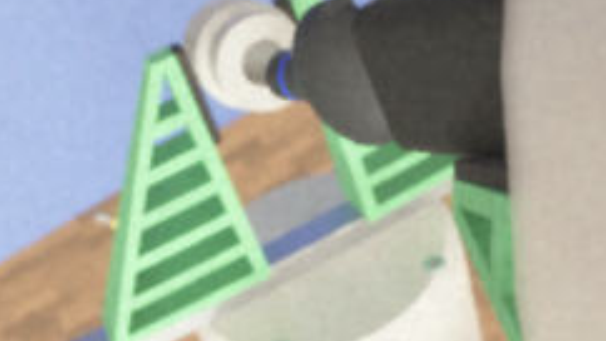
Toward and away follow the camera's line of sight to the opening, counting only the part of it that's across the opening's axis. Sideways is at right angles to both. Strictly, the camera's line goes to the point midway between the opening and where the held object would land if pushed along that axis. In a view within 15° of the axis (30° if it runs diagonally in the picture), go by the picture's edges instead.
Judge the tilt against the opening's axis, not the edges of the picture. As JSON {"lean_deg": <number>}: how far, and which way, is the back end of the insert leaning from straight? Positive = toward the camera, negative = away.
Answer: {"lean_deg": -8.7}
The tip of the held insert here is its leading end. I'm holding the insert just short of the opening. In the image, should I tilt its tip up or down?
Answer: Up
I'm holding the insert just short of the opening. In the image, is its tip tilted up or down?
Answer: Down
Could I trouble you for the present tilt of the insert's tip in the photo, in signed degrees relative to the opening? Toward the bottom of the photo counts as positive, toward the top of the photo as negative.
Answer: +14.7°
